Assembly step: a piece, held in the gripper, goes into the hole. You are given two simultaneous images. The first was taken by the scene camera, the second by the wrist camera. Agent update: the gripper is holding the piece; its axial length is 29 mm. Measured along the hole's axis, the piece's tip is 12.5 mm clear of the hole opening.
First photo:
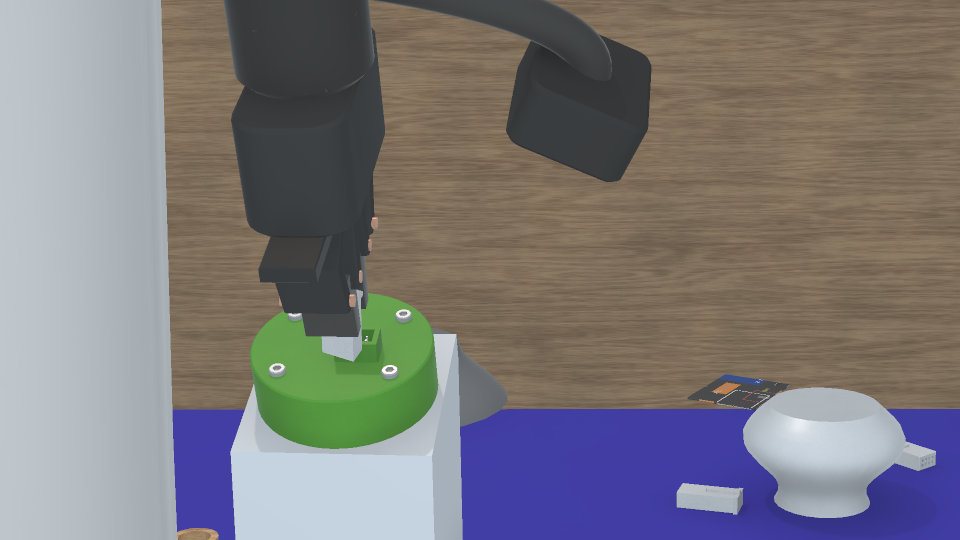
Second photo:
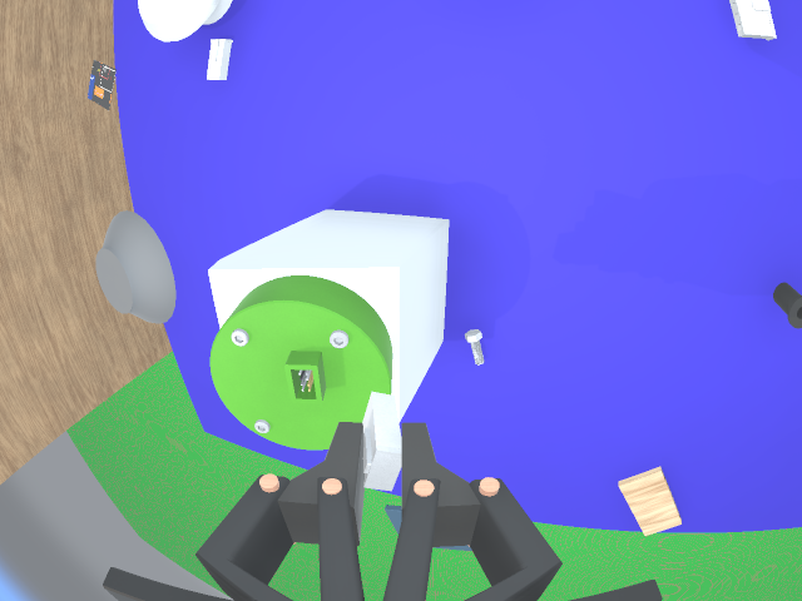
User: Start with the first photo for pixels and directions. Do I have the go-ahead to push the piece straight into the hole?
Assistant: Not yet. Swing the piece's rear end 4° left and 7° away from the camera, pivoting on its tip. Turn it 16° counterclockwise, as seen from its rear end. Move the piece 6.2 mm right and 26.6 mm away from the camera. Then guide it straight in.
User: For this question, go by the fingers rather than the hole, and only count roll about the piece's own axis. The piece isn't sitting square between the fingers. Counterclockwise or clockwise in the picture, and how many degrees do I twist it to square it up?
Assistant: Counterclockwise, 16°
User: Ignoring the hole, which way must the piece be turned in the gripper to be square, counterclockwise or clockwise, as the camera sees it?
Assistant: It must be turned counterclockwise in the gripper.
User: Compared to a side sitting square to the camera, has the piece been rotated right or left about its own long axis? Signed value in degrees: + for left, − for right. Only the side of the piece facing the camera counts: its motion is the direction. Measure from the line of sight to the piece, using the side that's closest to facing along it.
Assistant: +27
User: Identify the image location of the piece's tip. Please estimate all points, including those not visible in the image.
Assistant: (342, 351)
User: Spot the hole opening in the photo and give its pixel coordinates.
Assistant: (356, 335)
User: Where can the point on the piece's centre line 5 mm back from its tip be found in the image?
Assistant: (341, 341)
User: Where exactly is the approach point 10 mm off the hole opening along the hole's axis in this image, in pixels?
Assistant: (353, 314)
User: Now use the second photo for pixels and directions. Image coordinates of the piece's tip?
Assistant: (378, 409)
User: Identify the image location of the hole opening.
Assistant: (303, 384)
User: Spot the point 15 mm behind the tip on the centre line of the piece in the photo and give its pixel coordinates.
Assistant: (380, 438)
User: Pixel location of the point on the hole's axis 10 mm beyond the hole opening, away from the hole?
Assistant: (298, 402)
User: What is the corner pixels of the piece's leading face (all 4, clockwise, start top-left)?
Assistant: (371, 390), (394, 395), (384, 426), (362, 422)
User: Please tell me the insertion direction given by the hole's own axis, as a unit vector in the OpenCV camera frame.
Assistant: [0.00, -0.44, 0.90]
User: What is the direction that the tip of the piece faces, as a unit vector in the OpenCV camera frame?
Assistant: [-0.11, -0.34, 0.93]
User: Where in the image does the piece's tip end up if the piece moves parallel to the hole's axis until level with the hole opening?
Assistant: (379, 385)
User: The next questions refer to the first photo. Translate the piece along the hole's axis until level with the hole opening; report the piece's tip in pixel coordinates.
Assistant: (345, 377)
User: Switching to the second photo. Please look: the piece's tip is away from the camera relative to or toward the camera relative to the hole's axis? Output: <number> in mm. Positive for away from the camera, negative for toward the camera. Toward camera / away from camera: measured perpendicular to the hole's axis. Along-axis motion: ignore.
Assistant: -6.7
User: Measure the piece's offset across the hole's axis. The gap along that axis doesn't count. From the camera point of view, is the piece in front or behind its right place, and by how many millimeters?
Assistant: In front, 6.7 mm
